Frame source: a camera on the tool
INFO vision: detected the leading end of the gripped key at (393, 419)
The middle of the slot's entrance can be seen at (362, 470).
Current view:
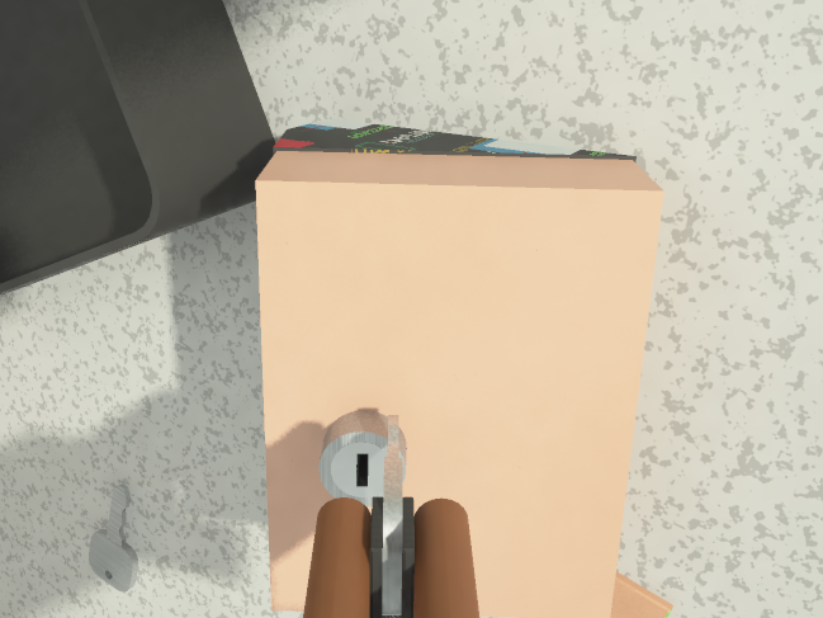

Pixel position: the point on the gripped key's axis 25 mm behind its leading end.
(392, 486)

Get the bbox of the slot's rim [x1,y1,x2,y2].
[356, 453, 368, 486]

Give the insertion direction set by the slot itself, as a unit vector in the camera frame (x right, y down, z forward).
[0.01, -0.35, 0.93]

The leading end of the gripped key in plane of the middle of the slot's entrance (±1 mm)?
Yes

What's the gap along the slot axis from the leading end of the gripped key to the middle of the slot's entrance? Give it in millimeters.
0.2 mm

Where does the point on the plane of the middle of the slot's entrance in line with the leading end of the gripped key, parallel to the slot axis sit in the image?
(393, 419)

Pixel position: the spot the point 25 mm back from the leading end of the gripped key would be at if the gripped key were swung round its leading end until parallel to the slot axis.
(389, 481)

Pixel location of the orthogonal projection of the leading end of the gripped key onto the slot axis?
(362, 470)

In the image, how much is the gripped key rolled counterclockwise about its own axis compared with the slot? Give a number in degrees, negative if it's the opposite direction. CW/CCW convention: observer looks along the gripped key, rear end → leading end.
0

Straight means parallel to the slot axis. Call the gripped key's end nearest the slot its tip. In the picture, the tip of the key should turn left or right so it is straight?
right

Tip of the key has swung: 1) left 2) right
1

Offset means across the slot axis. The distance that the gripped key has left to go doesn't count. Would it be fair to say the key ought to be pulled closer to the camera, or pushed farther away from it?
pushed

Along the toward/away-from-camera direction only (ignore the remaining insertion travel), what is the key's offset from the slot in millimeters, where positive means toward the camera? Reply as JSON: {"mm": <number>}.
{"mm": 13.5}

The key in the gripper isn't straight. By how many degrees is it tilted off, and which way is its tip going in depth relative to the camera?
2°, tip toward the camera
